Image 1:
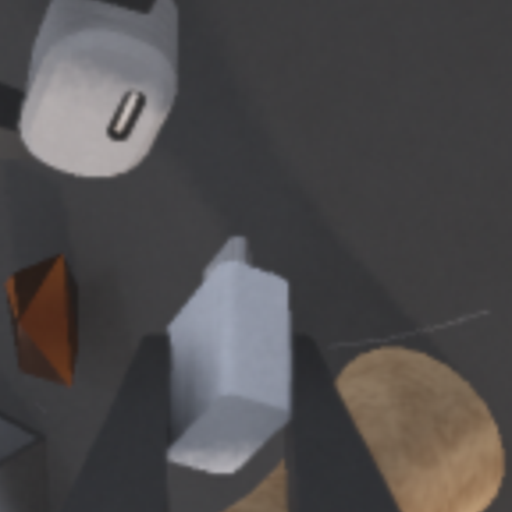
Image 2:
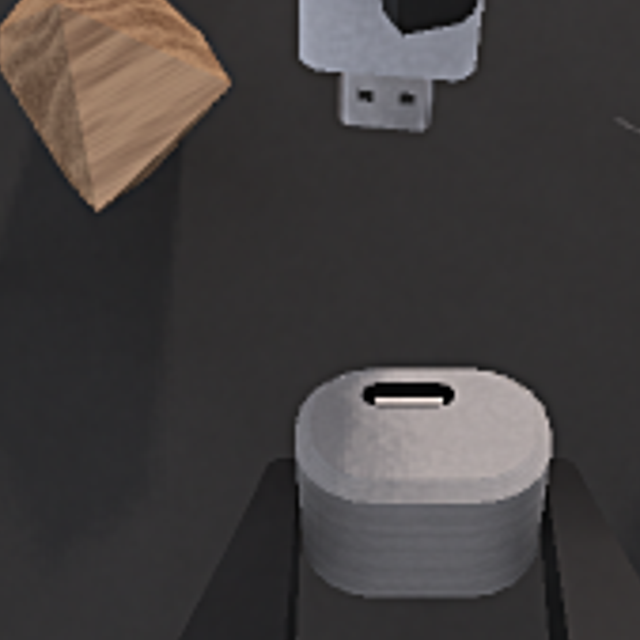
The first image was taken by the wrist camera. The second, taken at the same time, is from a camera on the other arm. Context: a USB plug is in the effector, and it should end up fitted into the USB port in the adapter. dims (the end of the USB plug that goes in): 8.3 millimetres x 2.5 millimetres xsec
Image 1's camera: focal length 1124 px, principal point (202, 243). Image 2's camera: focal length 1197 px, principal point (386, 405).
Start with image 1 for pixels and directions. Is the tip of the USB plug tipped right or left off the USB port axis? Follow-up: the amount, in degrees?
right, 1 deg
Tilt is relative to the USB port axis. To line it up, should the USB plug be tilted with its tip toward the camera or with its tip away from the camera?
Tilt it 3° with its tip away from the camera.
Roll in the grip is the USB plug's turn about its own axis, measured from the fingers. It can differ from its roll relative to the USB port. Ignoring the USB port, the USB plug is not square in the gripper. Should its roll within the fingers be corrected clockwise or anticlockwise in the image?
Anticlockwise
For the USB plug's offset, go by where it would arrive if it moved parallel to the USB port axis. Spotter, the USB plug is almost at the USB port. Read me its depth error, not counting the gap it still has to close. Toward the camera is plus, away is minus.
-2.4 mm
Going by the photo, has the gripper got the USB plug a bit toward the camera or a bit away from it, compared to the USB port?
A bit away from the camera, 2.4 mm.
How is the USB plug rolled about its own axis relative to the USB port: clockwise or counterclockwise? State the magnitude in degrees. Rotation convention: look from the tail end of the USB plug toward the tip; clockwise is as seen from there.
clockwise, 4 deg
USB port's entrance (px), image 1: (126, 116)
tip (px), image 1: (226, 256)
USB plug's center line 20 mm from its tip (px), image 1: (226, 401)
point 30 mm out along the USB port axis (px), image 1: (113, 291)
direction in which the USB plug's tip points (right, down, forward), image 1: [0.02, -0.75, 0.66]
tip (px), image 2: (384, 122)
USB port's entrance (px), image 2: (408, 394)
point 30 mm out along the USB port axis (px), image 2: (413, 124)
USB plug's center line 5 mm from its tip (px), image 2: (387, 72)
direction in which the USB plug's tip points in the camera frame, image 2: [-0.05, 0.70, 0.71]
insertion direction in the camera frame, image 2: [0.00, 0.70, 0.72]
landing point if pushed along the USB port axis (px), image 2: (384, 307)
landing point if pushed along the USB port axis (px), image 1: (224, 133)
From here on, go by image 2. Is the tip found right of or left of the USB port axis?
left
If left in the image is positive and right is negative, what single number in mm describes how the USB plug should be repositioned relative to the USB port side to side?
-2.4 mm
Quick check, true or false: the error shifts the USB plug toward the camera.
False
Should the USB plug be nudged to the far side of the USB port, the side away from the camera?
No
